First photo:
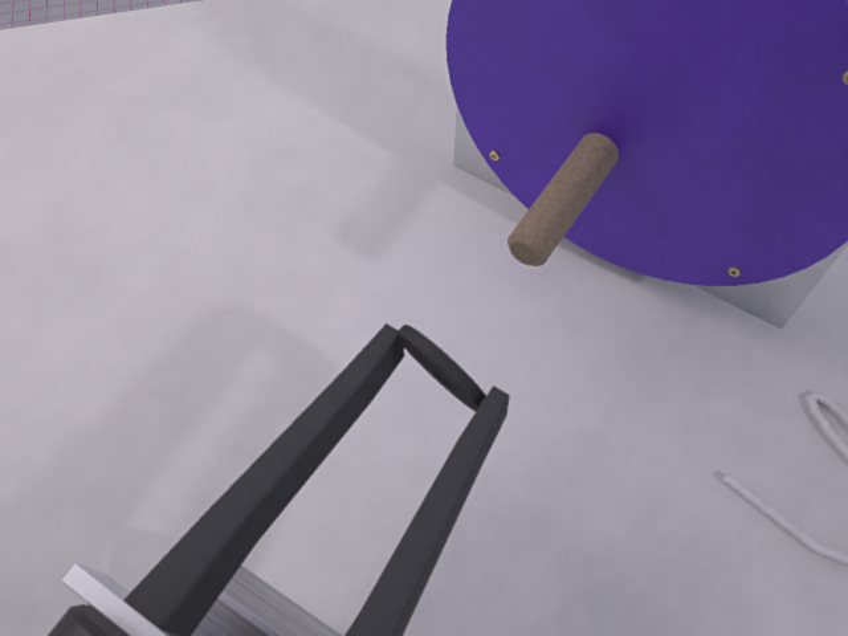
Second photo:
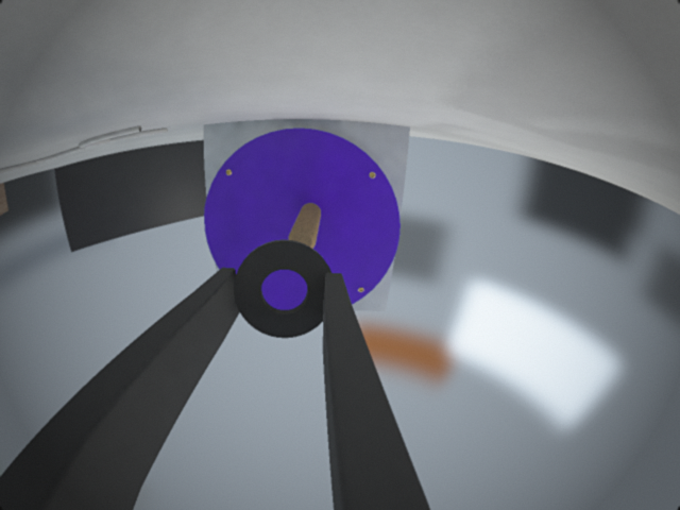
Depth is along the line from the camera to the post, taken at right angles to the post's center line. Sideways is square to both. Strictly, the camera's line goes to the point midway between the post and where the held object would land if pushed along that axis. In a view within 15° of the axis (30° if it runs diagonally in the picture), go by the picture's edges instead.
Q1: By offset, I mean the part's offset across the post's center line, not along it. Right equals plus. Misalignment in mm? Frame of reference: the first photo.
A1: 1 mm
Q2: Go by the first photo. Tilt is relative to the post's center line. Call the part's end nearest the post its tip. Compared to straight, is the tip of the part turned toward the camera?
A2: Yes
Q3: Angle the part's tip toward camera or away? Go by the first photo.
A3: away
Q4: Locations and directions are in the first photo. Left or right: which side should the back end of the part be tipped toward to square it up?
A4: Right
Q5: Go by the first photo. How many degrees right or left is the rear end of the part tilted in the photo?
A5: 7° left.
